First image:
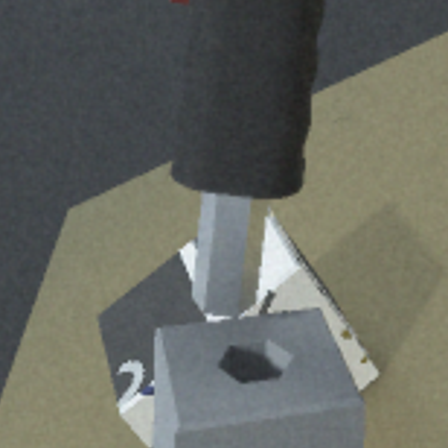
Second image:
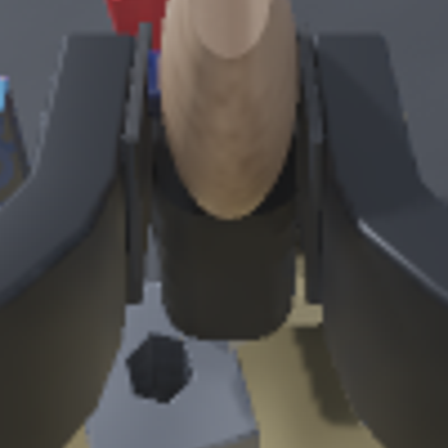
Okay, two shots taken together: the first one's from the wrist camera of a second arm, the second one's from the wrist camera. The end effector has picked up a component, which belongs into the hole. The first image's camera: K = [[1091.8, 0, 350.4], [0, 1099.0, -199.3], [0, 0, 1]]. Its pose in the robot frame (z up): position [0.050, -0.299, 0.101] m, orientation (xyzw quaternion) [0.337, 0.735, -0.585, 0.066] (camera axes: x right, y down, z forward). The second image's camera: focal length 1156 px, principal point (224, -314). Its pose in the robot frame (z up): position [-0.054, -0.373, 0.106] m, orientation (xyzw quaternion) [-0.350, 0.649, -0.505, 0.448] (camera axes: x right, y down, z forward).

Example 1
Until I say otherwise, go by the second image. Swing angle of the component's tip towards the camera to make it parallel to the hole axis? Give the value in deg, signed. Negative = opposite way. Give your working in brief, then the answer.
If it were straight, the component would be seen about 24° from end-on
It's seen about 19° from end-on
Its back end leans 24 - 19 = 5° nearer to the camera, so its tip points further from the camera
Answer: 5
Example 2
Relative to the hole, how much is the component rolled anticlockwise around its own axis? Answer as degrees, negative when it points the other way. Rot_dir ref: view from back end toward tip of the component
-16
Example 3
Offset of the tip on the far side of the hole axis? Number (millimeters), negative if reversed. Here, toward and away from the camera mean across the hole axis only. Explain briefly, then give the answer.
The second image: tip at (227, 319), hole at (159, 367)
The first image: tip at (223, 301), hole at (254, 360)
Let g be the gap along the axis, d the offset away from the second image's camera, and s the offset to the right in the second image
s ≈ 6.9 mm
In the second image it looks 3.6 mm out along the axis: 0.38 g + 0.92 d - 0.06 s = 3.6
In the first image it looks 5.3 mm out along the axis: 0.85 g + 0.03 d + 0.53 s = 5.3
Solving: g = 1.8 mm, d = 3.6 mm
Answer: 3.6
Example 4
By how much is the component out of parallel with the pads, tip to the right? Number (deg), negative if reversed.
0
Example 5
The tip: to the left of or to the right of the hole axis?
right
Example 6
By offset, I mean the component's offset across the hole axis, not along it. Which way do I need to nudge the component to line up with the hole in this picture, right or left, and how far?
Left, 6.9 mm
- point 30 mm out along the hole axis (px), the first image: (262, 43)
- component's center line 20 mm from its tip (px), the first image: (246, 105)
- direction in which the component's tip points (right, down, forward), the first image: [-0.12, 0.99, 0.10]
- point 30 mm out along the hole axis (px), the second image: (152, 210)
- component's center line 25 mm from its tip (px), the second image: (228, 214)
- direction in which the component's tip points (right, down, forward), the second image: [0.00, 0.74, 0.68]
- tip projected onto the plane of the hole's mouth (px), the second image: (227, 328)
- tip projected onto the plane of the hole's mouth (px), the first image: (223, 319)
